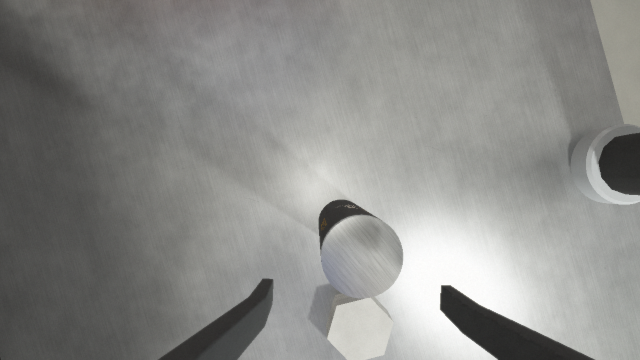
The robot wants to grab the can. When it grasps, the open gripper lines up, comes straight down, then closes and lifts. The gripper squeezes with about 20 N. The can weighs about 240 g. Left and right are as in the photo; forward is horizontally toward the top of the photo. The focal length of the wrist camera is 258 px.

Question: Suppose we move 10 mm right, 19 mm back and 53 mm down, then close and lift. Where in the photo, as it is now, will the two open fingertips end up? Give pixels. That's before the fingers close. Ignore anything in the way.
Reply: [298, 285] and [418, 289]

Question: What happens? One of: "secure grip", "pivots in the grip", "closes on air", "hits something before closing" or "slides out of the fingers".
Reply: slides out of the fingers
